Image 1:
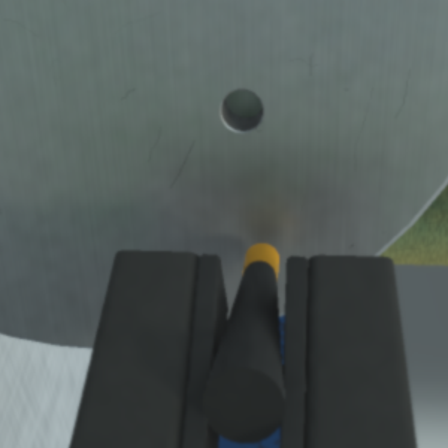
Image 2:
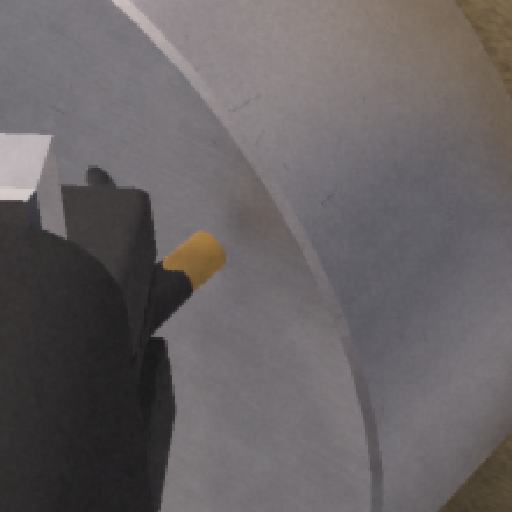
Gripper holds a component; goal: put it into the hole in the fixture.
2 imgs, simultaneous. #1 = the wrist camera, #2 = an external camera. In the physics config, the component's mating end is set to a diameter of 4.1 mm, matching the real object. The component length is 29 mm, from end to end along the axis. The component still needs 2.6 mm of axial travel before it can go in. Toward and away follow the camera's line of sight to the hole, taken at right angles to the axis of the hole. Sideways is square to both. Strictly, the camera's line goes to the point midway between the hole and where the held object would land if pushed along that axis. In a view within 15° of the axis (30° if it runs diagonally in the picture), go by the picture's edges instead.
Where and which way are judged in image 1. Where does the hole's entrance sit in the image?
(242, 111)
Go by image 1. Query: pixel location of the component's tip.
(262, 257)
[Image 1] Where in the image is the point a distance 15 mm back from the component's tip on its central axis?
(254, 322)
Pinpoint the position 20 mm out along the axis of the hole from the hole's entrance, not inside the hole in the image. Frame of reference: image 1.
(225, 178)
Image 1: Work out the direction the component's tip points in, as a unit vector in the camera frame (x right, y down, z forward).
[0.04, -0.53, 0.85]
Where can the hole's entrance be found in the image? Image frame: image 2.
(102, 187)
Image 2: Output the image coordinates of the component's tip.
(210, 249)
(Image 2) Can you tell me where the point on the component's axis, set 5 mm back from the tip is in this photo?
(176, 277)
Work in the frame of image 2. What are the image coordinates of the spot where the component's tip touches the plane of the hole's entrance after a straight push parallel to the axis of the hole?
(227, 234)
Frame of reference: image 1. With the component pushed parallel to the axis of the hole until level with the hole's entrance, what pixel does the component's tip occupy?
(263, 248)
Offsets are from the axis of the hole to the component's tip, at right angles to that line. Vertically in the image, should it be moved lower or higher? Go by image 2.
Higher
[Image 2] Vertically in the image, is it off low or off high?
Low
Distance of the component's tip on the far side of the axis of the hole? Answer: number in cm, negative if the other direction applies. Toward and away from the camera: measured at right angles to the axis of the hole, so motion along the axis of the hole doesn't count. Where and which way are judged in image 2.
-1.28
